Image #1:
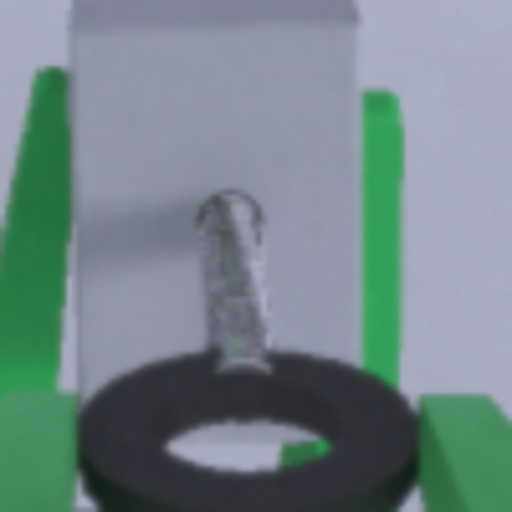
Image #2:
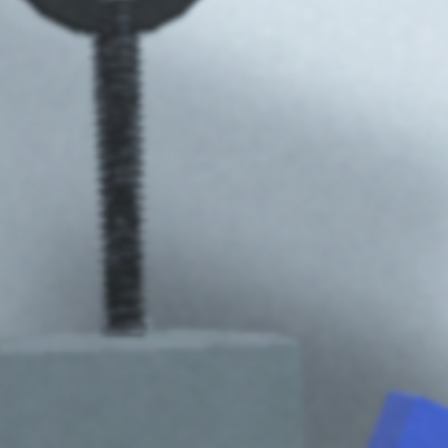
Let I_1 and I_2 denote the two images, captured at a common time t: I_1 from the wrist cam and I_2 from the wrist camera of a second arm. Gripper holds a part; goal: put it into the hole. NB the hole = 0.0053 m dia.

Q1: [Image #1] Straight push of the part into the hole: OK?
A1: Yes. It's lined up and straight, so guide it straight in.
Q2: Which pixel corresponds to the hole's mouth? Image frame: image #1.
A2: (230, 221)
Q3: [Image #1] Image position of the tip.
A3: (230, 222)
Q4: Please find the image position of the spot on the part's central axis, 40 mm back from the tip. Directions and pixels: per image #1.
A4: (249, 461)
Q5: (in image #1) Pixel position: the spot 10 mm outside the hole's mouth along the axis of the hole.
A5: (234, 270)
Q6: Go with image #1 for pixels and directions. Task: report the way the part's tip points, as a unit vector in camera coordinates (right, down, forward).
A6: [-0.01, -0.19, 0.98]
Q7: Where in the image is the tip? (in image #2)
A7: (125, 334)
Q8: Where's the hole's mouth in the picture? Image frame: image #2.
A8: (125, 335)
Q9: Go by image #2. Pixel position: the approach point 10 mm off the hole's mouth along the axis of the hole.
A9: (121, 223)
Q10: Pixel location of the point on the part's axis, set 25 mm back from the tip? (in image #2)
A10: (116, 56)
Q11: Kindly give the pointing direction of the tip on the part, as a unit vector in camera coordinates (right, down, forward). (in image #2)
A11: [0.03, 1.00, -0.09]
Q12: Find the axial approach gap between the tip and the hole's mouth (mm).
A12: 0.2 mm
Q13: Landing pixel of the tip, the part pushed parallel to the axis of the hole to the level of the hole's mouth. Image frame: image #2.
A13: (125, 335)
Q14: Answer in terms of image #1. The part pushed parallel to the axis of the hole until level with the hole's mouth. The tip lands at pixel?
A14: (230, 221)
